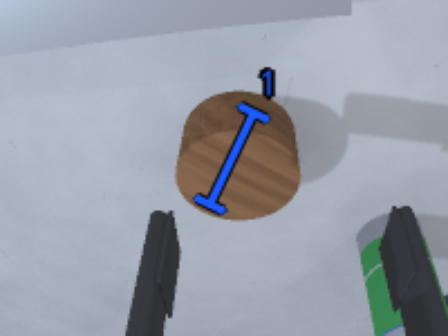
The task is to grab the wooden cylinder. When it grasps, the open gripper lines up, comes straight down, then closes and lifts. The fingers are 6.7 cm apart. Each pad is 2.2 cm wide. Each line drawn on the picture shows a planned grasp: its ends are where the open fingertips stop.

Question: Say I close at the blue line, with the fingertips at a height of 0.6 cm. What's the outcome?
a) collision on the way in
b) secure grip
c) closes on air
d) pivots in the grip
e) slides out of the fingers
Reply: a
